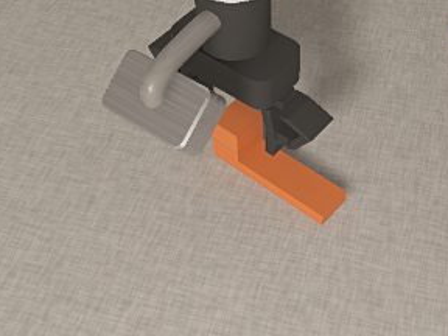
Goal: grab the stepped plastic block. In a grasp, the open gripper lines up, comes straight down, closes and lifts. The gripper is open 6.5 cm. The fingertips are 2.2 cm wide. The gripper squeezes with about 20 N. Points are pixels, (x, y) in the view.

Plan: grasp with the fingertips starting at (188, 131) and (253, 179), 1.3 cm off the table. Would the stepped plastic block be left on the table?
No
